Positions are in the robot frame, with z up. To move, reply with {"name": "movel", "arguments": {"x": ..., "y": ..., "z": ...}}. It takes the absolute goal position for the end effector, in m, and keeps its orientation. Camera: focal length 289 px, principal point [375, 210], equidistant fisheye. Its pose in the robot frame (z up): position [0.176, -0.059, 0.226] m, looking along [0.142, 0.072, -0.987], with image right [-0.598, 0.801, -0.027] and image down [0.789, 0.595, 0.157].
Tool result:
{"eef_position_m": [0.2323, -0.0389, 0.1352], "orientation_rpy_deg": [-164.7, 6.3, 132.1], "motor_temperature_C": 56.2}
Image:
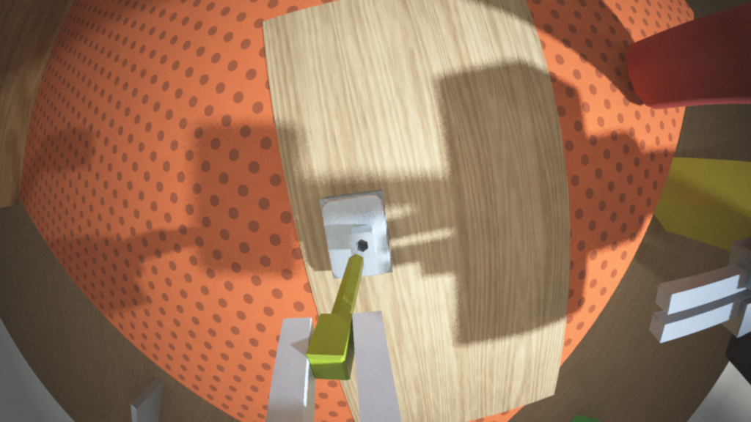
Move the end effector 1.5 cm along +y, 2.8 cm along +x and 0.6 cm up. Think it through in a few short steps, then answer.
Now at [0.2323, -0.0389, 0.1352]
Move by [0.0280, 0.0150, 0.0060]
x: 0.2323 + 0.0280 = 0.2603
y: -0.0389 + 0.0150 = -0.0239
z: 0.1352 + 0.0060 = 0.1412
Final answer: {"name": "movel", "arguments": {"x": 0.2603, "y": -0.0239, "z": 0.1412}}
